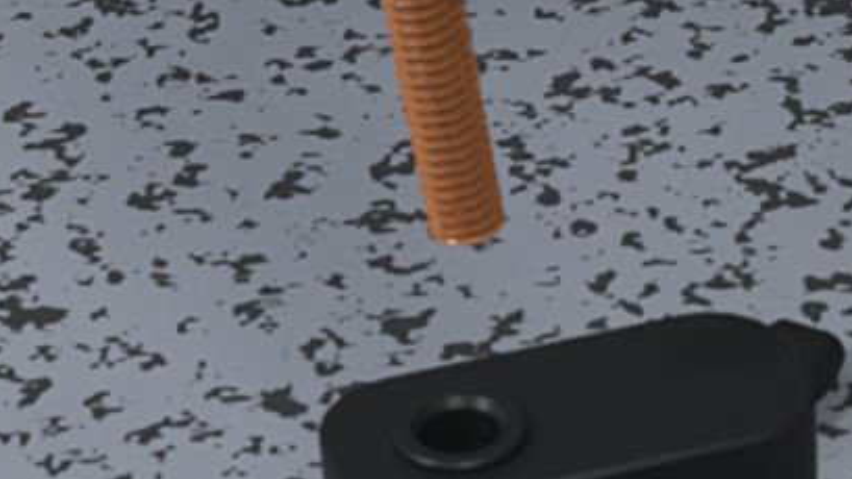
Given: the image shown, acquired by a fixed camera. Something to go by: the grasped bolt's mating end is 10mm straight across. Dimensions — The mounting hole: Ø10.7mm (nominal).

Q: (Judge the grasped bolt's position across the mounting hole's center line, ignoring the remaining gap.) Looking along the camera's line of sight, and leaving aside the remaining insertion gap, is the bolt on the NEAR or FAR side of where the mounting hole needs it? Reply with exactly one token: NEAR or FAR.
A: FAR
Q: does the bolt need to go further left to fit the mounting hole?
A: yes
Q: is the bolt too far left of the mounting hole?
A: no
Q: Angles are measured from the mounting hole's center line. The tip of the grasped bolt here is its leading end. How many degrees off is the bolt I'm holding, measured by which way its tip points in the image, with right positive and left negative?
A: 6°
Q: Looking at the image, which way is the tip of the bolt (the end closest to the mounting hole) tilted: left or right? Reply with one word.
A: right
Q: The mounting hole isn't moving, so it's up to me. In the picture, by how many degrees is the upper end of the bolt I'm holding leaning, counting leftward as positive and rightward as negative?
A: 6°
